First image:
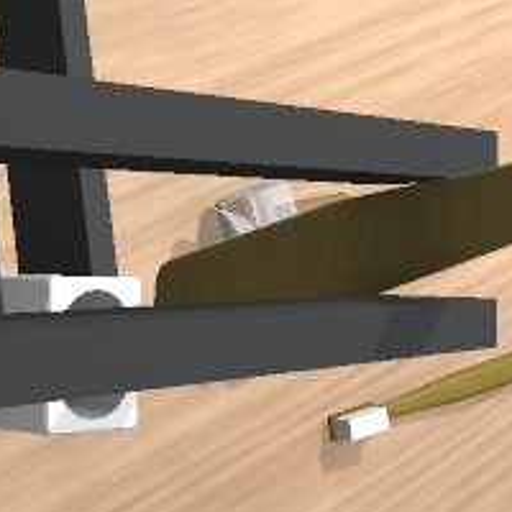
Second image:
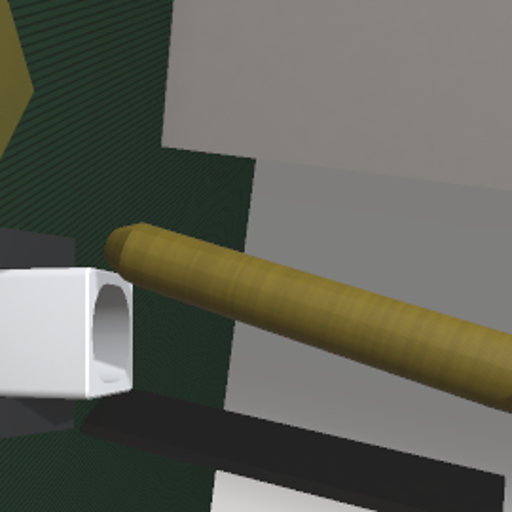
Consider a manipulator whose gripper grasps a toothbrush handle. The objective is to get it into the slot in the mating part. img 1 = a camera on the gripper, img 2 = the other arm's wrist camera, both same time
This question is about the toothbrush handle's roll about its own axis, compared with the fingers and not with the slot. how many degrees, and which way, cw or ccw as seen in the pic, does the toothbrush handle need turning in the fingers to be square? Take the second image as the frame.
8° ccw
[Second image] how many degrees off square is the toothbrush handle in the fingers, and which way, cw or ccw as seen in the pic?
8° cw
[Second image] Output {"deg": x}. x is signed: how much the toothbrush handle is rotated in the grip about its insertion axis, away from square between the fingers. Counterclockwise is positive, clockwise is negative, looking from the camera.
{"deg": -8}
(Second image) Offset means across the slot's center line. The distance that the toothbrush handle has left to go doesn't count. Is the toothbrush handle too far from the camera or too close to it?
Too close to the camera, by 7.5 mm.
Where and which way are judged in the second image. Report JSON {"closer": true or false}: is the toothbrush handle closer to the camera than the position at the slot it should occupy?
{"closer": true}
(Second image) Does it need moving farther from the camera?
Yes.
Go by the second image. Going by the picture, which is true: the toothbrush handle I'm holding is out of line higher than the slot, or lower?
higher
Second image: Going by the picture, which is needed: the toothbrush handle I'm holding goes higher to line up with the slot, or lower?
lower
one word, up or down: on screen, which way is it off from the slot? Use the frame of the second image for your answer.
up
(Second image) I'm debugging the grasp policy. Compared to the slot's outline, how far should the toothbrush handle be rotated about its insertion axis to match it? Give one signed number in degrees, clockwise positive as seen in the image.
-7°
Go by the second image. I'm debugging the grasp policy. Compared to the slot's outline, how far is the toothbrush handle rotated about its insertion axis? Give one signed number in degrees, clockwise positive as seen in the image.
7°
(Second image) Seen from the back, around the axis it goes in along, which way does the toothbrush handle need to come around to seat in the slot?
Counterclockwise
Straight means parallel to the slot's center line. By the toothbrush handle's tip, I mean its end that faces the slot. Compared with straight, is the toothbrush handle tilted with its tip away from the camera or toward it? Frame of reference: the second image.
It's tilted with its tip away from the camera.
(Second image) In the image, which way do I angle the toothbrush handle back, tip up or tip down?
Tip down
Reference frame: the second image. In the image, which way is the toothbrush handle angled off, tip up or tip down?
Tip up
